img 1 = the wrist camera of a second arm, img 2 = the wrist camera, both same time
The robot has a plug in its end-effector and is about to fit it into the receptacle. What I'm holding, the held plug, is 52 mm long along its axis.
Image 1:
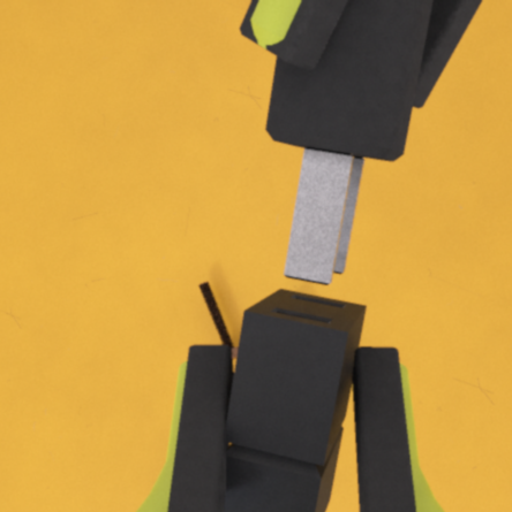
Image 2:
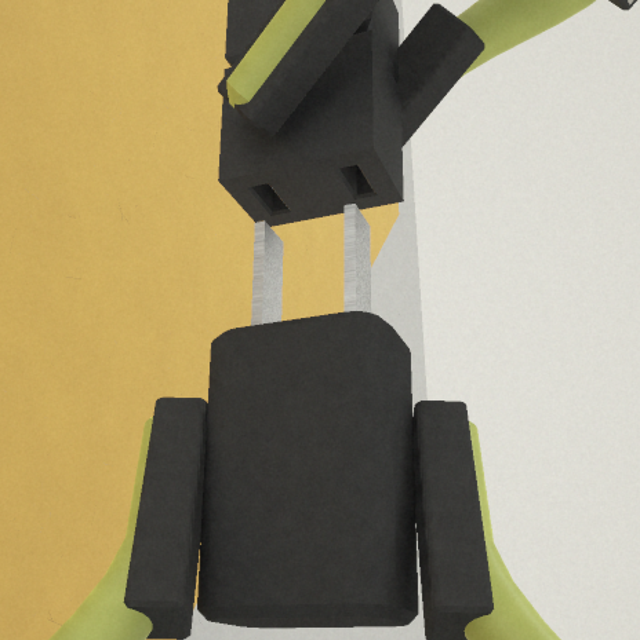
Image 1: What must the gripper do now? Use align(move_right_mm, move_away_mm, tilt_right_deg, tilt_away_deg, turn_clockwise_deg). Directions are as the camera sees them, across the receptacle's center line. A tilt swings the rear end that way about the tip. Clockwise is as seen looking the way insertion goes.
align(0.1, 0.0, 0, 0, 0)
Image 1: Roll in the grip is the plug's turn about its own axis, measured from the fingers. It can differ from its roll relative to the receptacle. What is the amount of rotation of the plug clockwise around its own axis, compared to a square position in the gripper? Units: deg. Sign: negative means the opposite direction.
-22
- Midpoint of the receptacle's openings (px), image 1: x=310, y=307
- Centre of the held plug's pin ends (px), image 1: x=315, y=275
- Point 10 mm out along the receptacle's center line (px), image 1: x=322, y=238
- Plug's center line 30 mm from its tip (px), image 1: x=353, y=56
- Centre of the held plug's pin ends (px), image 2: x=312, y=222
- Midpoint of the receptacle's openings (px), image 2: x=312, y=191
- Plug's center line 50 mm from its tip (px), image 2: x=308, y=603
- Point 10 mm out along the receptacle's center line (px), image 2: x=311, y=256
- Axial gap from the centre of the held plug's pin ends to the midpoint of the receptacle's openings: 4.7 mm
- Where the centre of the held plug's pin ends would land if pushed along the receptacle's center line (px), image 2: x=312, y=191
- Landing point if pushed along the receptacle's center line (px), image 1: x=310, y=307
